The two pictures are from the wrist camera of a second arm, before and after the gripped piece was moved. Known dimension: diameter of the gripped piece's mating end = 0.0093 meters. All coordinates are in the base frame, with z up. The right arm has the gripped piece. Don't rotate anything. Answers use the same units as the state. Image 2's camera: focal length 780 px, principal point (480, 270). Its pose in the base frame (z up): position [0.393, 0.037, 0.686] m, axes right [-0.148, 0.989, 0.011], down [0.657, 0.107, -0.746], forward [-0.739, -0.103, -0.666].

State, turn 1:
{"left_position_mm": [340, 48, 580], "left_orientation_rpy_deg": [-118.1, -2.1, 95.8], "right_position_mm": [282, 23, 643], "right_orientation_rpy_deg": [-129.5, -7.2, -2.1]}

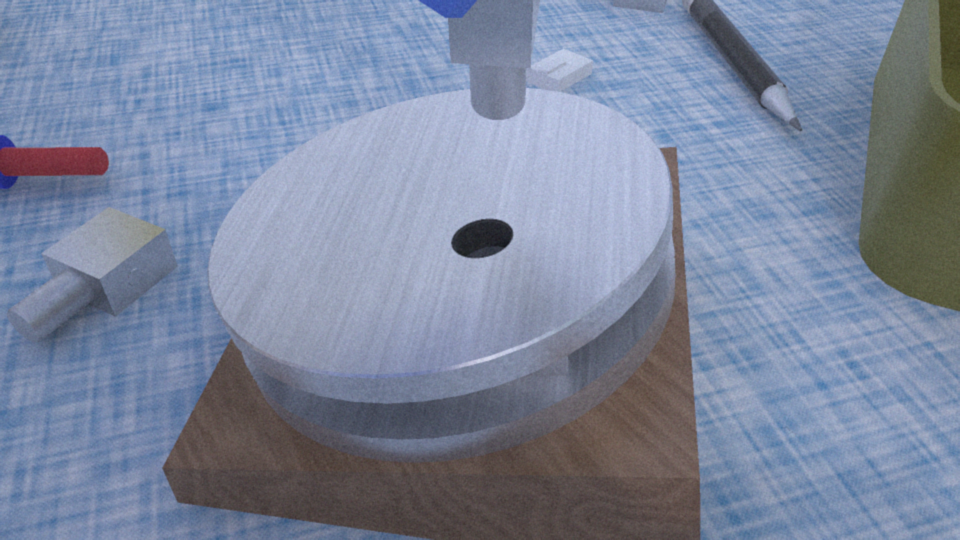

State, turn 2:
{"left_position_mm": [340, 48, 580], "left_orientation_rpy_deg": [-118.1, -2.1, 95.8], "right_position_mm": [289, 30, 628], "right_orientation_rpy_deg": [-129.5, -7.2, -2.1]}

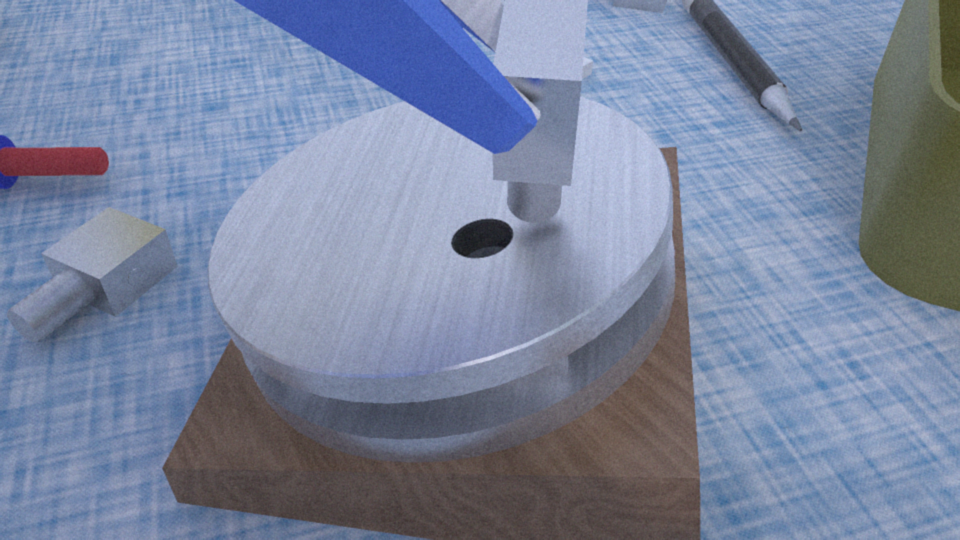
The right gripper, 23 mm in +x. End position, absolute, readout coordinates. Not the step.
[312, 30, 628]
